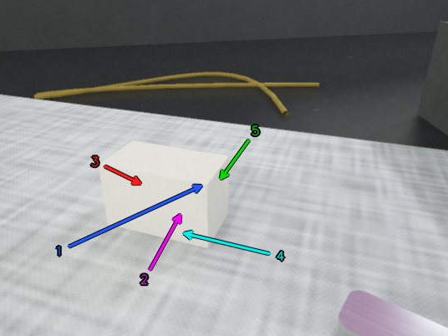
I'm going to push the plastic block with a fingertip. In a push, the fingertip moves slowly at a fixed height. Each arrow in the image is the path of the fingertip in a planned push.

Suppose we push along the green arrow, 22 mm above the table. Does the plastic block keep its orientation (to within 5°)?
No
